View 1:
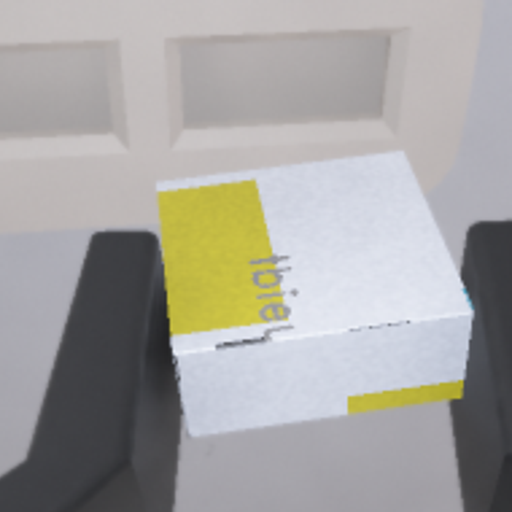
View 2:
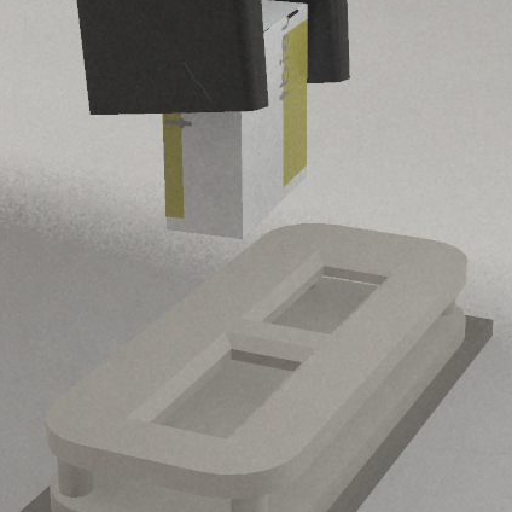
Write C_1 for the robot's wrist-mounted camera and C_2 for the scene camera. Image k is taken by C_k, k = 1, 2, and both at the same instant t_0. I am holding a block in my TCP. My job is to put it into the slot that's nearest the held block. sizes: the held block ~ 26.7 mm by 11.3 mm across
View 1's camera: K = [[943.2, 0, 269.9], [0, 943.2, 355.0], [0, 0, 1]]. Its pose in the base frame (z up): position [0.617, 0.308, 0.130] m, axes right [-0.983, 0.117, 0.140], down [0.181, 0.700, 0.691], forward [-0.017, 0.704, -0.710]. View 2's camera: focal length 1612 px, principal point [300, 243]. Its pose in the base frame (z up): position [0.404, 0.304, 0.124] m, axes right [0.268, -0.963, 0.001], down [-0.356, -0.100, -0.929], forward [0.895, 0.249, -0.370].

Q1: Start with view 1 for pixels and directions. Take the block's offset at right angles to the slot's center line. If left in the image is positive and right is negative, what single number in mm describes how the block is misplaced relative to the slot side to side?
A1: +4 mm
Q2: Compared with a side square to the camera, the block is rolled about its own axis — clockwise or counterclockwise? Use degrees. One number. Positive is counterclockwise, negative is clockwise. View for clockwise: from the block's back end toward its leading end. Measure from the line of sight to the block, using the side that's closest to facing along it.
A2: -9
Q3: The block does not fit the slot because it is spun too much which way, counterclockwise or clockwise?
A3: counterclockwise
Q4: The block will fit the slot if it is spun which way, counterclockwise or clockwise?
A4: clockwise
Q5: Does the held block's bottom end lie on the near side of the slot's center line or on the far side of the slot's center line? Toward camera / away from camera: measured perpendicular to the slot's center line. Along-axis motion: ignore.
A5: near side
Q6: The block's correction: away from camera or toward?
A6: Away from the camera.
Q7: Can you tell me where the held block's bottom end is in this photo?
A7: [282, 208]
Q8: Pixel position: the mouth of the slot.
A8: [287, 90]
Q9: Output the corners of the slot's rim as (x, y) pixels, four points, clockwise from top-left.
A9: [180, 52], [394, 42], [384, 126], [184, 137]
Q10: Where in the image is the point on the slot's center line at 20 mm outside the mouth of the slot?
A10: [313, 174]
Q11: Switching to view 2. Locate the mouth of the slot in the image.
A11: [227, 381]
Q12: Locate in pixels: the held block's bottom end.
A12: [239, 202]
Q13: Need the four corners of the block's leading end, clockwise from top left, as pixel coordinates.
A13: [166, 230], [236, 169], [306, 177], [242, 239]
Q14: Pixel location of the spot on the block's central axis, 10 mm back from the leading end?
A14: [238, 136]
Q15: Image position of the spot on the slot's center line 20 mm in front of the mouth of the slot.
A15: [225, 255]
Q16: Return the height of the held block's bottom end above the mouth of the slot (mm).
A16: 27
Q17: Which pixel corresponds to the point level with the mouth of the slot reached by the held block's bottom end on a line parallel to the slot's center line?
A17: [241, 369]
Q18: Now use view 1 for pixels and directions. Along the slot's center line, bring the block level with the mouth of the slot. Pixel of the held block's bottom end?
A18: [252, 91]
